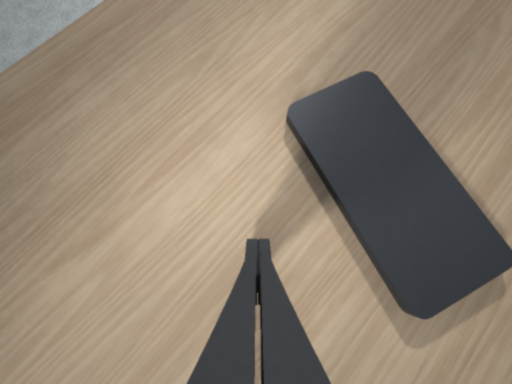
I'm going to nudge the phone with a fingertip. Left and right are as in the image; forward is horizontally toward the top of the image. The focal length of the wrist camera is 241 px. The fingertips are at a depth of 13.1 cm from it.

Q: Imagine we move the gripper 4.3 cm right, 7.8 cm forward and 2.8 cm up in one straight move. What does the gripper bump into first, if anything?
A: Nothing
